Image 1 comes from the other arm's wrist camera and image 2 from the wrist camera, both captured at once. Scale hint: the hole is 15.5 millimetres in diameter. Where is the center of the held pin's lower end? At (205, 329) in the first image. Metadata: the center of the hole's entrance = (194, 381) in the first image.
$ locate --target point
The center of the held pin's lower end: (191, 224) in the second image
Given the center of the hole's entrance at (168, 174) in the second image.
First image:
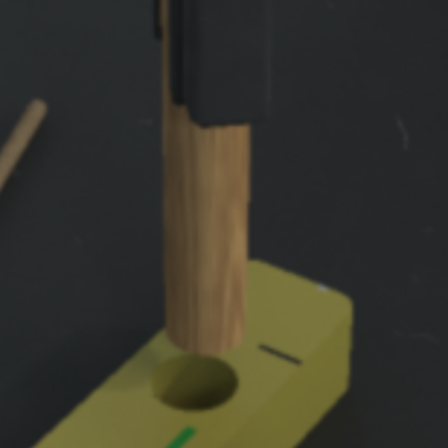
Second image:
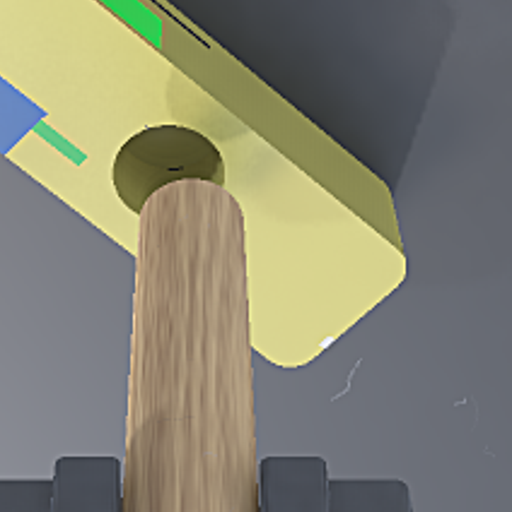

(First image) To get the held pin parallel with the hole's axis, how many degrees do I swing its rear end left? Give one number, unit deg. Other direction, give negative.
-0.2
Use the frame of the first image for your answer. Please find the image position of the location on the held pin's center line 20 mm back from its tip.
(205, 234)
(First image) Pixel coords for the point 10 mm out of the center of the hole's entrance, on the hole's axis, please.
(194, 336)
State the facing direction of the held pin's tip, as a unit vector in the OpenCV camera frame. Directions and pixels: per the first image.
[-0.01, 0.87, 0.50]
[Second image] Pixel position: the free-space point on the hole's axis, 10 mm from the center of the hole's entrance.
(167, 213)
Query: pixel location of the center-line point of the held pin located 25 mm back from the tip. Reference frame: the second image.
(191, 338)
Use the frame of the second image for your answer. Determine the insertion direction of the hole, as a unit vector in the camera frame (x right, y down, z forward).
[0.00, -0.38, 0.92]
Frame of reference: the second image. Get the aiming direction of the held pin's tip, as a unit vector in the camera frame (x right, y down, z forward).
[0.00, -0.38, 0.93]
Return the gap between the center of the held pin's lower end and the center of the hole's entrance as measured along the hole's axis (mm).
8.7
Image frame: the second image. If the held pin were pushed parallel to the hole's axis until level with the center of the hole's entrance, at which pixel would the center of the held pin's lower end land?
(191, 189)
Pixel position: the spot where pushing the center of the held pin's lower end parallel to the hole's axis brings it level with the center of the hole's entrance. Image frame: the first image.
(205, 369)
